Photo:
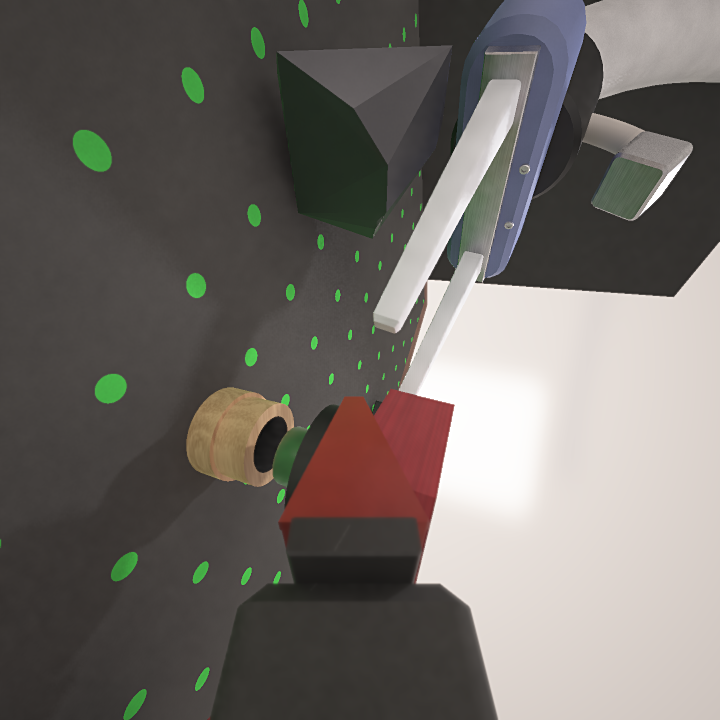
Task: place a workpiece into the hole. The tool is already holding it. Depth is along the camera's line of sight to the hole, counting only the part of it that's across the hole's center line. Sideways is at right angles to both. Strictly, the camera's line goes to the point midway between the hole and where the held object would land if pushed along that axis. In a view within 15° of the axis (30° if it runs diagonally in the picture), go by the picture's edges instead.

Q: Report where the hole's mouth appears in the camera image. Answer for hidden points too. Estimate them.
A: [271, 444]
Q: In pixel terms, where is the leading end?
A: [288, 453]
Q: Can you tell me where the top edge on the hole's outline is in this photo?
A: [281, 416]
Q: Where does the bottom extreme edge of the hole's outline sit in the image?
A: [261, 472]
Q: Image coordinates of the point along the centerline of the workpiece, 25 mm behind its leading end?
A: [341, 472]
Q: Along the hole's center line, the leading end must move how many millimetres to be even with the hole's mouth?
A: 11 mm
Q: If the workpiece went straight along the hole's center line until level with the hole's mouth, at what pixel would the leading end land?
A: [267, 447]
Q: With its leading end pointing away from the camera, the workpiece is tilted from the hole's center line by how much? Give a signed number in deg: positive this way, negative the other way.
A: -3
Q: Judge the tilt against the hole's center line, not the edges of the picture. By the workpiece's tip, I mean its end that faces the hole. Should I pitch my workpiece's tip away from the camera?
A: Yes.
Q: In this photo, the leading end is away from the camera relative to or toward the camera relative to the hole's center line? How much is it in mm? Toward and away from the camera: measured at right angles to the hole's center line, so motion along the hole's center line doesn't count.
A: 2 mm toward
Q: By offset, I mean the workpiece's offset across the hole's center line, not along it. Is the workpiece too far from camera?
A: No
